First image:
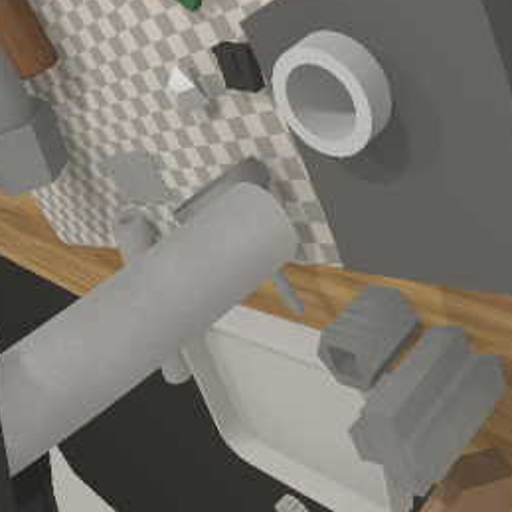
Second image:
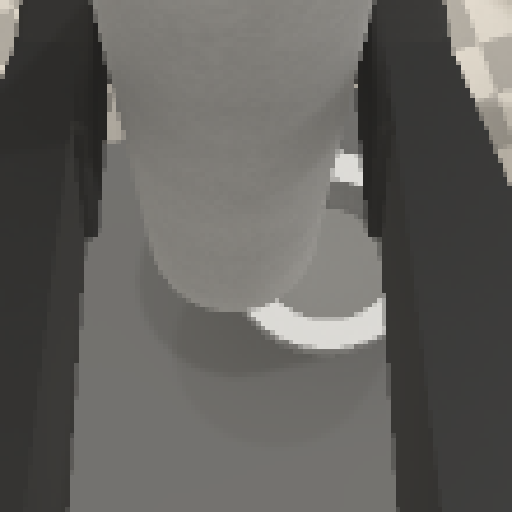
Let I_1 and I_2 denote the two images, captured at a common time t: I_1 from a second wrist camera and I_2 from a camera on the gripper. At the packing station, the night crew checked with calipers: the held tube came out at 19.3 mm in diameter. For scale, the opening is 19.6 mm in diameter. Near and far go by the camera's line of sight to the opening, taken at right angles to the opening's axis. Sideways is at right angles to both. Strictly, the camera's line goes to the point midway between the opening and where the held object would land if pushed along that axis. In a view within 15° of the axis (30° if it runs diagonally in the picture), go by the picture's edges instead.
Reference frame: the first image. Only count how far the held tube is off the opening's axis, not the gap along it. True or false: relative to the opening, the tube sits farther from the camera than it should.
True
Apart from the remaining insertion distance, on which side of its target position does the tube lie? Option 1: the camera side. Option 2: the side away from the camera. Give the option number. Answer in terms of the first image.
2
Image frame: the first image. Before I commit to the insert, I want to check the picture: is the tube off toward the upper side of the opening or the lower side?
It's off toward the lower side in the picture.
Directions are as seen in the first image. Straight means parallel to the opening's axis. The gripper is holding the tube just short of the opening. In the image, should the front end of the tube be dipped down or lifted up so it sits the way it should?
up
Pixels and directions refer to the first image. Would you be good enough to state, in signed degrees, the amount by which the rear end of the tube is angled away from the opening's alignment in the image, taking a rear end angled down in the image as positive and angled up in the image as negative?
-2°
